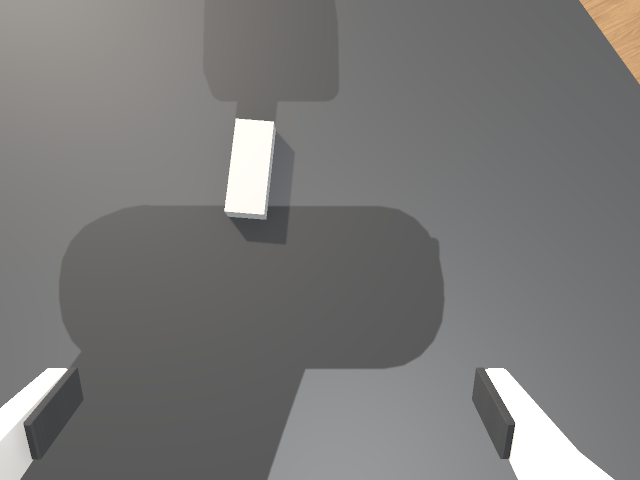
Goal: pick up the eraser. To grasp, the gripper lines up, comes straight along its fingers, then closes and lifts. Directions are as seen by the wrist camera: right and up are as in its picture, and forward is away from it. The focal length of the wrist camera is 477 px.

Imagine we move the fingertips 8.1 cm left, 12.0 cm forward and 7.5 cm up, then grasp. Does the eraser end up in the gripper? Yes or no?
No

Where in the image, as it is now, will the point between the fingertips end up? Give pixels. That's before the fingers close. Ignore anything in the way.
[144, 173]

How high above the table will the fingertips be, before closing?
0.9 cm
